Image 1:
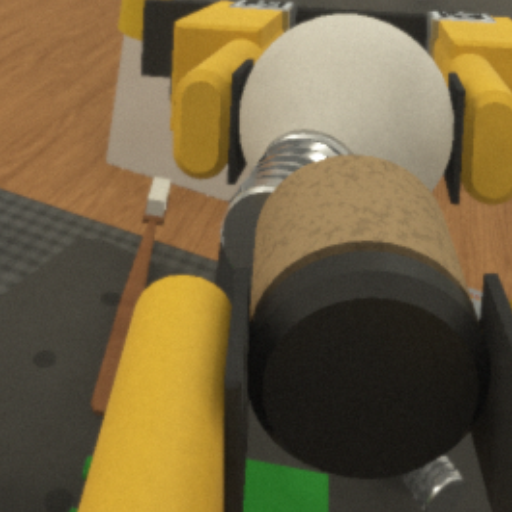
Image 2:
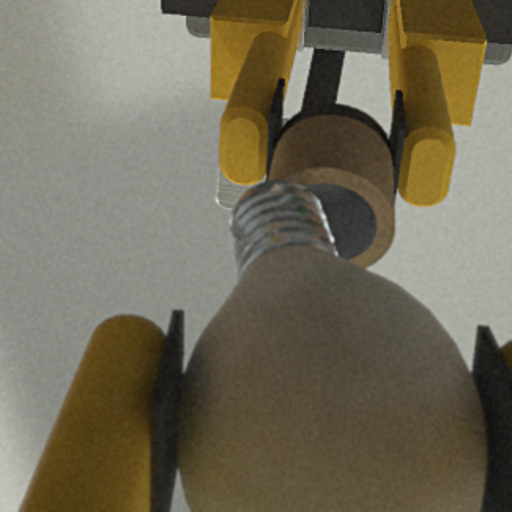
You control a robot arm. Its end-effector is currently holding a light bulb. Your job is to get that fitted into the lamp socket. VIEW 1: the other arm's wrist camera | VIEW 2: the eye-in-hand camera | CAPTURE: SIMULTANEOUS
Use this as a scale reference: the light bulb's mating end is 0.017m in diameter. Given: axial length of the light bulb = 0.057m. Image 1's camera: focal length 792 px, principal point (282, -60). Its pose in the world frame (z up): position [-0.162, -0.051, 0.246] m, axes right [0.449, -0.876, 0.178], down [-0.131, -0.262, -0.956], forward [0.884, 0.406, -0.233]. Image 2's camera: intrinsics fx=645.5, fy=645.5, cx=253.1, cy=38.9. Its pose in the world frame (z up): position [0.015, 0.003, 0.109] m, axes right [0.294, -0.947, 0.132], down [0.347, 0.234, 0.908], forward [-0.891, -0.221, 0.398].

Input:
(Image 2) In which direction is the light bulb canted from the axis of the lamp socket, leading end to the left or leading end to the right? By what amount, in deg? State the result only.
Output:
17° left
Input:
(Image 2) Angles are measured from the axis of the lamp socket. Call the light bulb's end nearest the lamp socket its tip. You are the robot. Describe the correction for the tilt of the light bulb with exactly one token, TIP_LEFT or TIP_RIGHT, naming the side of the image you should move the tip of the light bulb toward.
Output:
TIP_RIGHT
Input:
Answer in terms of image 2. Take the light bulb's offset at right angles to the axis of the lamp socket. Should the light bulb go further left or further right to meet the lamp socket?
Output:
right
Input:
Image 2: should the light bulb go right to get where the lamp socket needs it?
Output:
yes
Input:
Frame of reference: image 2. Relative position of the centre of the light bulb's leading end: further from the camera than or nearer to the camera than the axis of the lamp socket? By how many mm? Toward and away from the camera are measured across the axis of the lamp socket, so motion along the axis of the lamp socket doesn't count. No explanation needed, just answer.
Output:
1.9 mm nearer
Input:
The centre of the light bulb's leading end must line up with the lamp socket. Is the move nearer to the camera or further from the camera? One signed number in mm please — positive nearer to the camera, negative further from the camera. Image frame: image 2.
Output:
-1.9
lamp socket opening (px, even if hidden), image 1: (350, 241)
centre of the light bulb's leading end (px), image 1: (277, 245)
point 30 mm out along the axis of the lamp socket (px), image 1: (336, 132)
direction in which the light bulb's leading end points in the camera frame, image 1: [-0.31, 0.21, -0.93]
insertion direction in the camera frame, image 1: [-0.01, 0.23, -0.97]
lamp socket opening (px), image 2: (327, 223)
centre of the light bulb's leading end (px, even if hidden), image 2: (274, 215)
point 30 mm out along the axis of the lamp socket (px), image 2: (314, 366)
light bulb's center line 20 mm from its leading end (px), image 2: (296, 302)
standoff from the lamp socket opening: 2.4 mm
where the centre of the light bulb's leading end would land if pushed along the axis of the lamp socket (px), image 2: (276, 206)
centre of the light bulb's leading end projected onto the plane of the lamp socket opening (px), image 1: (276, 256)
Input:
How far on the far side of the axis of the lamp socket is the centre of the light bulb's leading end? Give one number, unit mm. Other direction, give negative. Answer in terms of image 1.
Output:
1.7
